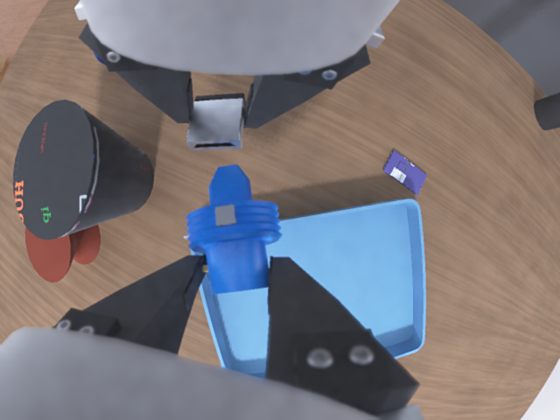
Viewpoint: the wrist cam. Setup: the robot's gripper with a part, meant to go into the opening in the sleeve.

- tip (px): (227, 166)
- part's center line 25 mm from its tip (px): (231, 216)
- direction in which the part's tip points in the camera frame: [-0.16, -0.95, 0.26]
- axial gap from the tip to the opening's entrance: 8.8 mm
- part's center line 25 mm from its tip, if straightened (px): (223, 217)
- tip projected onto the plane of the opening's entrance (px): (228, 150)

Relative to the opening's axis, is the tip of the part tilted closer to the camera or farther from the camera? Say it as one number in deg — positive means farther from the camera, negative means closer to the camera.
+3

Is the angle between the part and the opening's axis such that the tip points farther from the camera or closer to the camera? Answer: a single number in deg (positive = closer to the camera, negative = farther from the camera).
-3

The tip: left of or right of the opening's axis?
right

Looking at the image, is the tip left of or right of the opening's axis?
right

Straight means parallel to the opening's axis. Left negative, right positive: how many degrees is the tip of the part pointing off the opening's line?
-9°

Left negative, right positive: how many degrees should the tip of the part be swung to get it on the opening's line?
9°

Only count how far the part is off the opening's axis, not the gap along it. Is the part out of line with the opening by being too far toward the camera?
No
